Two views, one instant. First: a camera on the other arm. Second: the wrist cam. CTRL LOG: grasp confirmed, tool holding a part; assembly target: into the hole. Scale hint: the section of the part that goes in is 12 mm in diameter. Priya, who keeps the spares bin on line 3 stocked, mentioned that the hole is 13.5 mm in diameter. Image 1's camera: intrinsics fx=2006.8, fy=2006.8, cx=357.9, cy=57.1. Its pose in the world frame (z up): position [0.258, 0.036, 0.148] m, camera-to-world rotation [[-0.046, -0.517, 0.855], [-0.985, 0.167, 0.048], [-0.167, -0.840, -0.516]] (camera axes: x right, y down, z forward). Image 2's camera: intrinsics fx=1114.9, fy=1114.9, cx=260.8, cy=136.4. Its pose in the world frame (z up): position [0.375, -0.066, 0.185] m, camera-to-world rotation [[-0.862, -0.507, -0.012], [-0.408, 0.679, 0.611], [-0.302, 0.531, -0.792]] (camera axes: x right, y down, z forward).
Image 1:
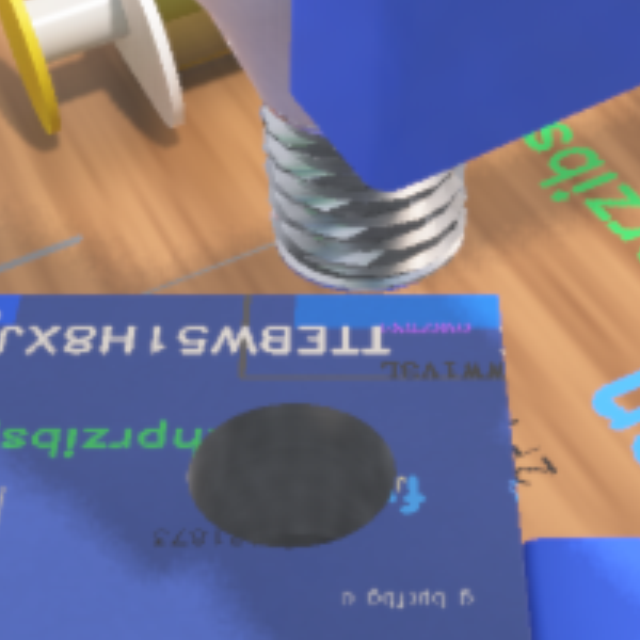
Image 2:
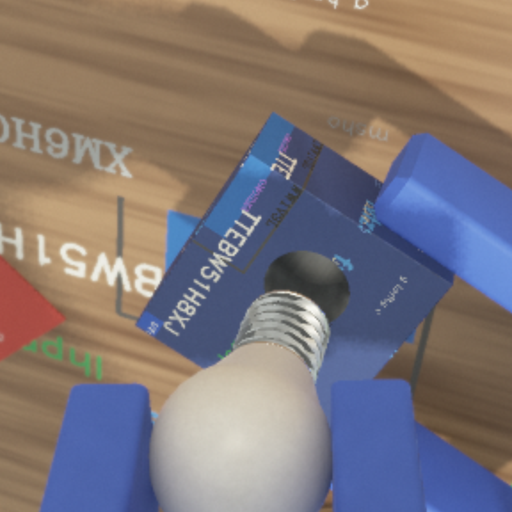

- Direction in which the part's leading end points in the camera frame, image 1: [0.06, 0.84, 0.54]
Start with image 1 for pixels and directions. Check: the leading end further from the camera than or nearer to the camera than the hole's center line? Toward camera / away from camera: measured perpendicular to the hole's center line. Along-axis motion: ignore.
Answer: Further
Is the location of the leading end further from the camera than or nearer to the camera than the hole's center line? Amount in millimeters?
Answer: Further, 2 mm
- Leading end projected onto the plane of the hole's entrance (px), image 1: (369, 450)
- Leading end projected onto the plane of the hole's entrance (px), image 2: (312, 259)
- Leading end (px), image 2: (288, 323)
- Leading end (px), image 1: (370, 236)
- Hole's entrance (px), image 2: (306, 288)
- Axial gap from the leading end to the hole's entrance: 17 mm
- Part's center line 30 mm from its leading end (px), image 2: (231, 483)
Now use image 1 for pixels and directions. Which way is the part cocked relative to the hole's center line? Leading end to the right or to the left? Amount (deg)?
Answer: Right, 3 deg
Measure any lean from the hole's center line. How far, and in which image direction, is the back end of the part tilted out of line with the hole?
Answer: 3° to the left
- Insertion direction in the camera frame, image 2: [0.23, -0.41, 0.88]
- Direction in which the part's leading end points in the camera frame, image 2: [0.24, -0.47, 0.85]
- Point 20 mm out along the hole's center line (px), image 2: (278, 366)
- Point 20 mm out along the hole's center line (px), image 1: (286, 219)
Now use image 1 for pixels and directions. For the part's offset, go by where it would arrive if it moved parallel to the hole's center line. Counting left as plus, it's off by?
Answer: -5 mm
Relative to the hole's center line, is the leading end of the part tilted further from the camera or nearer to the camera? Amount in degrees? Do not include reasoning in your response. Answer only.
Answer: Further, 1 deg
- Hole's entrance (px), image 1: (292, 472)
